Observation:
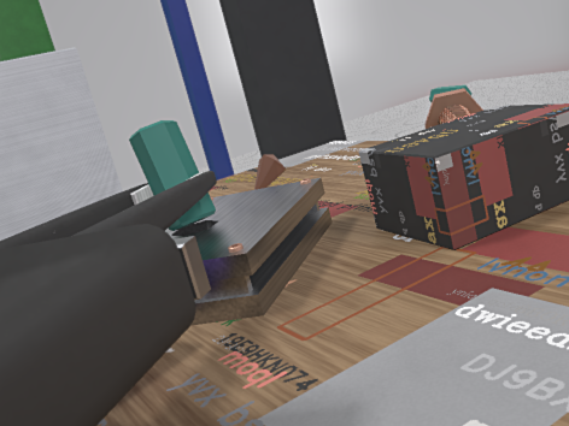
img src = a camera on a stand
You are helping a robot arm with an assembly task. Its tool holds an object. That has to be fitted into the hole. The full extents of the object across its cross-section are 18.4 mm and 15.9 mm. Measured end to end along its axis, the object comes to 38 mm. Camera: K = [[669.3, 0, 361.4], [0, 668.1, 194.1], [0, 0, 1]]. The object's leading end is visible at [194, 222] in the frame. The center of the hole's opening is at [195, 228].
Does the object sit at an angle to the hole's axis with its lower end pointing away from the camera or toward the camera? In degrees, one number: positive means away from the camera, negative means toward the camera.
-15
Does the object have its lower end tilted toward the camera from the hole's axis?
Yes
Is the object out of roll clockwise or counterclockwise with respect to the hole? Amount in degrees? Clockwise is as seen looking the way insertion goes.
0°
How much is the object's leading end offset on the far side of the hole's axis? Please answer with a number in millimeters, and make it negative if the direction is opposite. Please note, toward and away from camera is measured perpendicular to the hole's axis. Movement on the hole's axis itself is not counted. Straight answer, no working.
-1
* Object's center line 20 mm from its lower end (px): [172, 173]
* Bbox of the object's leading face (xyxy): [174, 214, 212, 230]
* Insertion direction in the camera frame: [0.22, 0.95, 0.23]
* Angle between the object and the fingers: 99°
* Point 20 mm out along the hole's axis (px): [179, 177]
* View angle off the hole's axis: 78°
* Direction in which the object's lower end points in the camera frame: [0.40, 0.91, 0.01]
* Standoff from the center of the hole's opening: 2 mm
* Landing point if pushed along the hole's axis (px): [195, 228]
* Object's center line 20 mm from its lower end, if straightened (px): [178, 171]
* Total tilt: 16°
